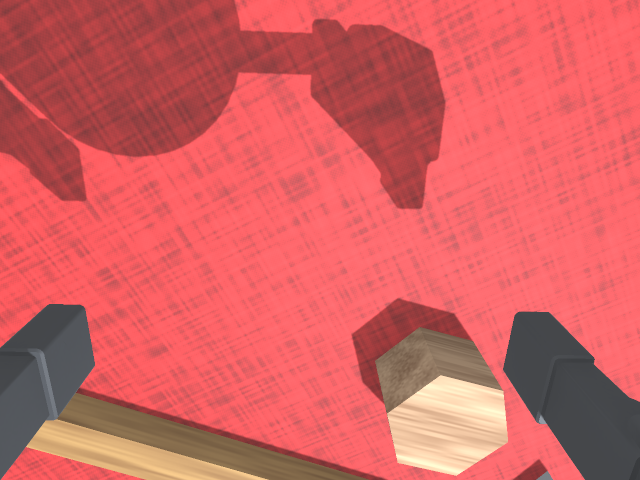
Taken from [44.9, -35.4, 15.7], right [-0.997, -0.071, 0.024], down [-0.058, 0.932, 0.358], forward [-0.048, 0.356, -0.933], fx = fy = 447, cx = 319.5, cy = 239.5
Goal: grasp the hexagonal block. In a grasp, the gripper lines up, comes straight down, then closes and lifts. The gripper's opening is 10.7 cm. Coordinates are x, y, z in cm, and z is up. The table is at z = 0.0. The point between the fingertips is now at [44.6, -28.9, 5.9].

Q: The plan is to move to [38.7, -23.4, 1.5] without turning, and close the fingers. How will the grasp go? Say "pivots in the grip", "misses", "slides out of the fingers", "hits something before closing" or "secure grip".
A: secure grip

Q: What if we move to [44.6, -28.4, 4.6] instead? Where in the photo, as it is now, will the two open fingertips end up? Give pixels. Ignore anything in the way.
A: [114, 323] and [485, 329]

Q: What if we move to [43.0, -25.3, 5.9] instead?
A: [163, 445] and [535, 447]
